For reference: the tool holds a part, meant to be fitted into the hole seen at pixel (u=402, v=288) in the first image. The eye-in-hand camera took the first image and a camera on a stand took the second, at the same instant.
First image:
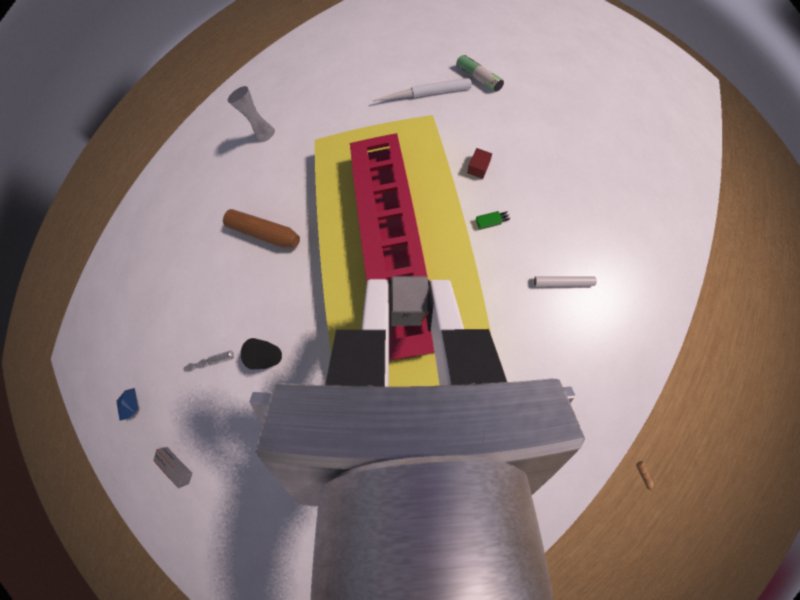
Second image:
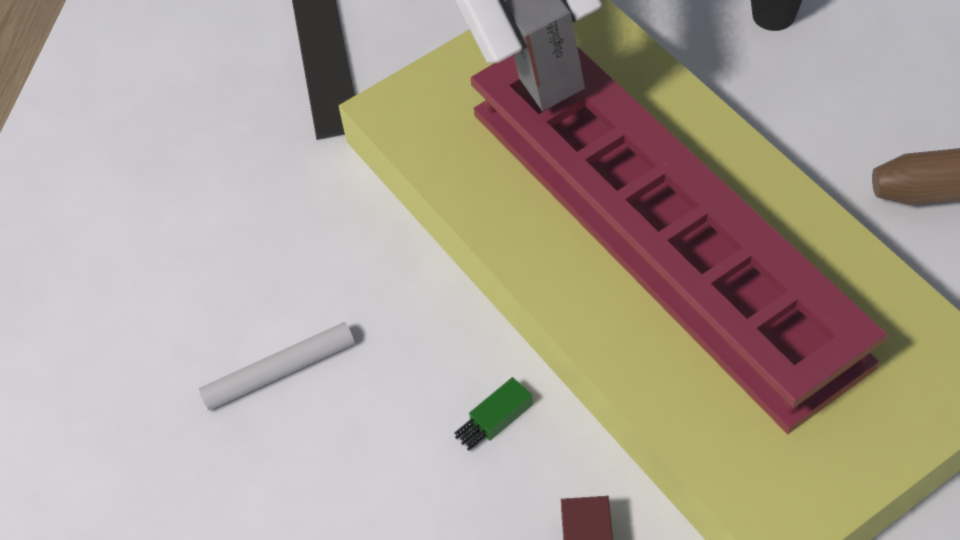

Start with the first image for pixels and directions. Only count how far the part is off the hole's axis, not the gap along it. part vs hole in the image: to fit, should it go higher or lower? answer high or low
high
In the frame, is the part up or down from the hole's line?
It's down from the line in the frame.
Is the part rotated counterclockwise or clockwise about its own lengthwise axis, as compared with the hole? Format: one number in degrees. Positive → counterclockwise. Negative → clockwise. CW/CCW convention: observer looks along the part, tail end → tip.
-9
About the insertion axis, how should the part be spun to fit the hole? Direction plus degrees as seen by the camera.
CCW 9°
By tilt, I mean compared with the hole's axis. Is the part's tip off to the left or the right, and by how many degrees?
The left, 7°
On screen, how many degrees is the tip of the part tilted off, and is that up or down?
2°, down
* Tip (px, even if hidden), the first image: [405, 311]
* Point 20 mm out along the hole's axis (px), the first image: [399, 280]
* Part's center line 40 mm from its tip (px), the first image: [409, 298]
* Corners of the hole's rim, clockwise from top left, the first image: [386, 277], [413, 272], [418, 299], [390, 304]
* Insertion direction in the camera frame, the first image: [0.09, 0.19, 0.98]
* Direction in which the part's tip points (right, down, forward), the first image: [-0.04, 0.22, 0.97]
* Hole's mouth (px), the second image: [581, 124]
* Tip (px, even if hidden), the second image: [552, 84]
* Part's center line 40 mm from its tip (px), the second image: [538, 22]
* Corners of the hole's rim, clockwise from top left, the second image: [546, 121], [585, 97], [616, 127], [577, 152]
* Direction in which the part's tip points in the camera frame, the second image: [0.17, 0.49, 0.86]
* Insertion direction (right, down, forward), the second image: [0.07, 0.56, 0.83]
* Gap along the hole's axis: 0.008 m
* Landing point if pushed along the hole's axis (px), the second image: [552, 96]
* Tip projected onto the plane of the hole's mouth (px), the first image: [406, 313]
